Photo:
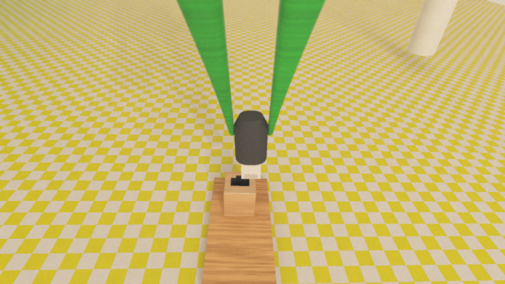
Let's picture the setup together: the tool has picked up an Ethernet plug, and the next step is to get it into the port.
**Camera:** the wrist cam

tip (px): (251, 175)
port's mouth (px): (240, 181)
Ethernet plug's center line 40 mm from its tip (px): (251, 121)
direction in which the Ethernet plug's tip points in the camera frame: [0.00, 0.78, 0.63]
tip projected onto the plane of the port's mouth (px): (250, 187)
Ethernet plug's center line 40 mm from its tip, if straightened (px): (254, 121)

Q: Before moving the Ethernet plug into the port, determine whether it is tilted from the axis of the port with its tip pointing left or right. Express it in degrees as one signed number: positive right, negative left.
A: 3

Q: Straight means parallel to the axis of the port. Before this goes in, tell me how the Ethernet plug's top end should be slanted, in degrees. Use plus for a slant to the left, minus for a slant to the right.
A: -3°

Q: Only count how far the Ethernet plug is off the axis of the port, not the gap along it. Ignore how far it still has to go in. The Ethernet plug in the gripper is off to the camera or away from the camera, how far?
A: To the camera, 4.1 mm.

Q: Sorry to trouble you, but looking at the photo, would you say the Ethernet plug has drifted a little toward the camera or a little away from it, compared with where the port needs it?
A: toward
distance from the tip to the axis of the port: 7.9 mm
